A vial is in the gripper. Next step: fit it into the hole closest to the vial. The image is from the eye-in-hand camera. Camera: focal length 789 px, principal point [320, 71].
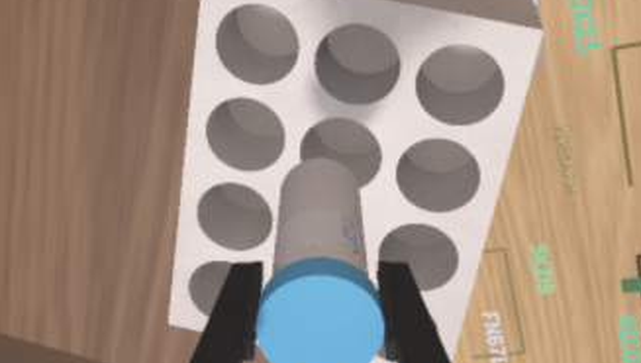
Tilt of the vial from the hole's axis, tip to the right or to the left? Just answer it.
left

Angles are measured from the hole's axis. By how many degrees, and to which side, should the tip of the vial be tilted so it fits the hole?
8° to the right

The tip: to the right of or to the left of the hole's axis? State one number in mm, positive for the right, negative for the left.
-2.5

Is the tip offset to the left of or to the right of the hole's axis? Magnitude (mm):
2.5 mm left

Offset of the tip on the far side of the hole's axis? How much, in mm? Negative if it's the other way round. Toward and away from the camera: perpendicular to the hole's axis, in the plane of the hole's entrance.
-1.9

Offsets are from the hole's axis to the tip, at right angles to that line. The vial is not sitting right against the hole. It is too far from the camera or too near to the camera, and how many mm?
Too near to the camera, by 1.9 mm.

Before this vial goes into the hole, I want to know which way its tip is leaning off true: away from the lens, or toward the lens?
Away from the lens

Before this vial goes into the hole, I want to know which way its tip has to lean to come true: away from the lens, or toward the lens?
Toward the lens

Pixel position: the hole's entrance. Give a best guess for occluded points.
[340, 155]

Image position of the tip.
[320, 192]

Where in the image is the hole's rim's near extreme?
[351, 119]

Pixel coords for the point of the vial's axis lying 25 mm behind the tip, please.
[320, 242]

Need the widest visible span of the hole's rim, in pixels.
83

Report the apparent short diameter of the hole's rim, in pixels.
73

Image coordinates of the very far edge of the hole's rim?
[330, 189]

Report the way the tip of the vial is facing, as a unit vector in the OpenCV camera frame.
[0.00, -0.33, 0.94]

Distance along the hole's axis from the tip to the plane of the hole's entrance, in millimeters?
27.1 mm

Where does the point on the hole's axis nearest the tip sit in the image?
[327, 201]

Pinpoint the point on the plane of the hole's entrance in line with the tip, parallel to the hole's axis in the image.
[334, 147]
